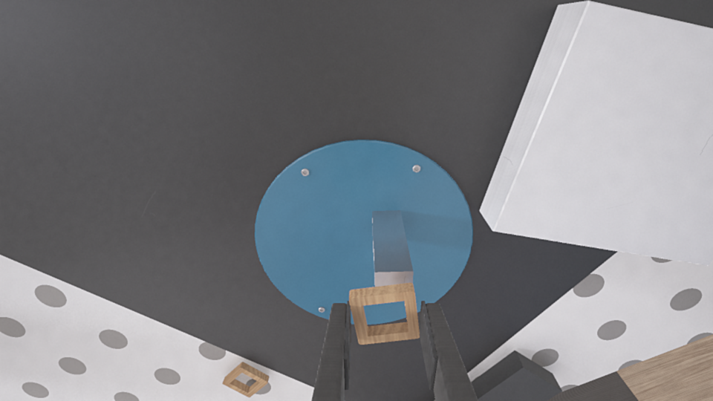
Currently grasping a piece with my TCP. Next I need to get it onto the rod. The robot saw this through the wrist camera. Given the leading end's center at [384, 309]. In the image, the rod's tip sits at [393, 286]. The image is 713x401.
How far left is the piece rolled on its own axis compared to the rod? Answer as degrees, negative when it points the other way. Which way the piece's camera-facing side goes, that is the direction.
7
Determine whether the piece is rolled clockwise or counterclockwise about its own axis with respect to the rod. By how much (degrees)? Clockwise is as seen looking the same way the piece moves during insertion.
counterclockwise, 7°
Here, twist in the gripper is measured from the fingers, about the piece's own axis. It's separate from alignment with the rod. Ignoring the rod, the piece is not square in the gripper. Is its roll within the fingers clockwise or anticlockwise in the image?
Anticlockwise
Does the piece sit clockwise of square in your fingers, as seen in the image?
No
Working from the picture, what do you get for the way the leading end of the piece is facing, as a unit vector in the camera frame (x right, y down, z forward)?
[0.00, -0.44, 0.90]
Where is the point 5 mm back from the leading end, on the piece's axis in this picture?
[385, 319]
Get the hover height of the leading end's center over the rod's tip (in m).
0.0102 m
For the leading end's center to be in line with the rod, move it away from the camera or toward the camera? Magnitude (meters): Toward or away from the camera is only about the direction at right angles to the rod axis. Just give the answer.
toward, 0.0022 m
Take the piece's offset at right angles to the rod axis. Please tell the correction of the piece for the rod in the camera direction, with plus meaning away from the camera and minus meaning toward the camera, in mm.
-2.2 mm
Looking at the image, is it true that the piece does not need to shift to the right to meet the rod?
No
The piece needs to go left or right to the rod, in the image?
Right
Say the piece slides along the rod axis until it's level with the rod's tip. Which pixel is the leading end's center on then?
[383, 291]
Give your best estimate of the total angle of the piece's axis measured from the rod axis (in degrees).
0°
